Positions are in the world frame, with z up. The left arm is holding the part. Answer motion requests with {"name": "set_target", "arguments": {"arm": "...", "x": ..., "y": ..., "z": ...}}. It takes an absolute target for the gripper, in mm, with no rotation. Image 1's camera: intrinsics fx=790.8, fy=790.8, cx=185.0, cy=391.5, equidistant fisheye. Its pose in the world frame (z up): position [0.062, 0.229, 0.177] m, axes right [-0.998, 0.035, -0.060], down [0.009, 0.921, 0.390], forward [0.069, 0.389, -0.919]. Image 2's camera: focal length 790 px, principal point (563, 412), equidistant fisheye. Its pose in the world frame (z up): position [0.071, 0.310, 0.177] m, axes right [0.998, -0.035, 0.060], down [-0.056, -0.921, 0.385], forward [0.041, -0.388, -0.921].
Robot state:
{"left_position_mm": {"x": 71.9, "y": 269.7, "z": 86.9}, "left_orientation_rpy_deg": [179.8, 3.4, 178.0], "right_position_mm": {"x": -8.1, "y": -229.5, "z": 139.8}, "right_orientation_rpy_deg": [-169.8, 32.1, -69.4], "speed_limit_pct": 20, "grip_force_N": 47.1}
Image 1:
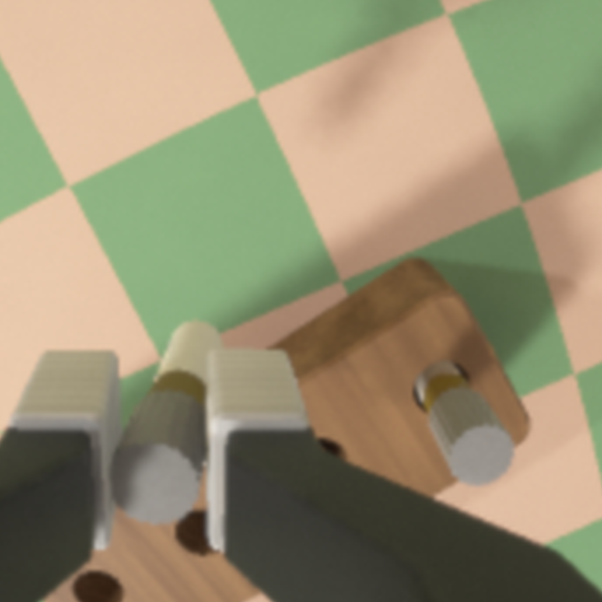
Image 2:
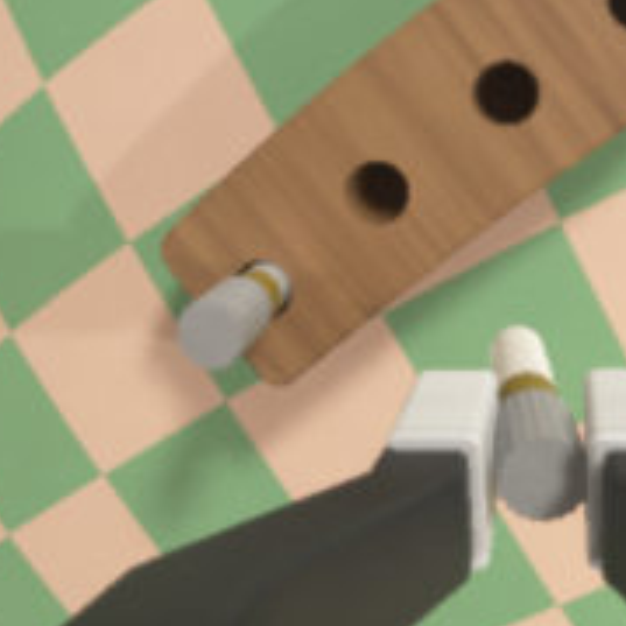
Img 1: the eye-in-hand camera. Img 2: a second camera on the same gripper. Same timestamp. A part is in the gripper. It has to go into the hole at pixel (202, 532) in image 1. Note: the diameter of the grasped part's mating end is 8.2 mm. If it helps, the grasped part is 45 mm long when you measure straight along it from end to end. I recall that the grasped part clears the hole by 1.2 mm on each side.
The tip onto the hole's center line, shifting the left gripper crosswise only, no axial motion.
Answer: {"name": "set_target", "arguments": {"arm": "left", "x": 72.3, "y": 309.7, "z": 86.9}}

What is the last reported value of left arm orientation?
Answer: [179.8, 3.4, 178.0]
